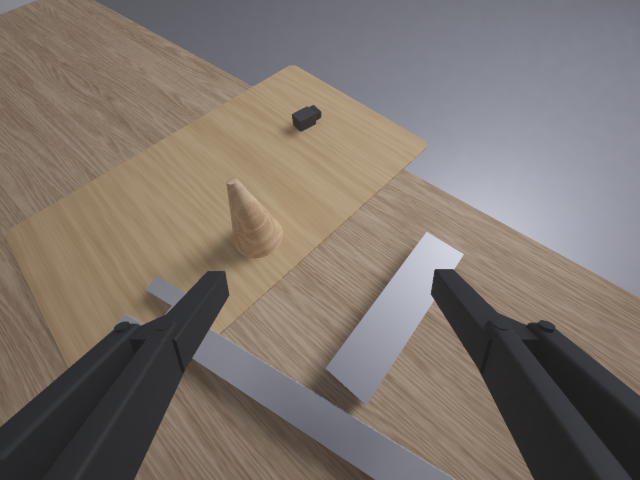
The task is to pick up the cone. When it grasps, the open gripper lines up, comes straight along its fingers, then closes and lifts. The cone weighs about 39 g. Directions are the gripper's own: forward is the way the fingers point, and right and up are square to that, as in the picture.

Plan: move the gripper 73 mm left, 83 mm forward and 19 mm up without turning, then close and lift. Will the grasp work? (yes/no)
no

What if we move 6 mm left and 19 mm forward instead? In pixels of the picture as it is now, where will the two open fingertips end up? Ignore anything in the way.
(229, 266) and (410, 265)

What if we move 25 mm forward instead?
(241, 261) and (416, 259)

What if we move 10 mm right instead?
(246, 283) and (452, 282)

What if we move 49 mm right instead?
(321, 282) and (530, 281)
